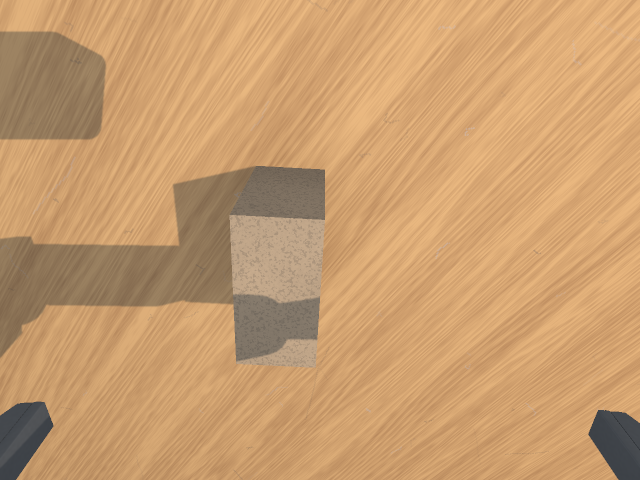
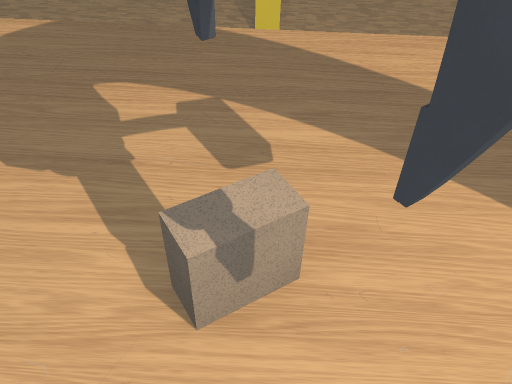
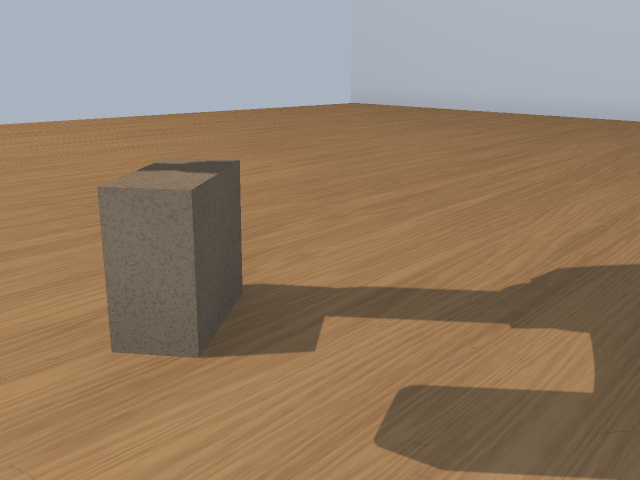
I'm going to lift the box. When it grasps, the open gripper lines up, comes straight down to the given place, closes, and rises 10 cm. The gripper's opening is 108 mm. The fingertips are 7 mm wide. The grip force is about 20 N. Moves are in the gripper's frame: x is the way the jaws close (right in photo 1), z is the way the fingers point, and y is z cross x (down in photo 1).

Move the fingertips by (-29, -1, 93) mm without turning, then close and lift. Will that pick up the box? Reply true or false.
true

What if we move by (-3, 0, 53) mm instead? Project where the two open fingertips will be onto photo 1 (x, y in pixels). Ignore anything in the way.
(140, 276) and (483, 281)

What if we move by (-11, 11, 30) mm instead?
(85, 354) and (475, 359)

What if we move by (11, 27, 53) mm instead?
(196, 344) and (511, 348)
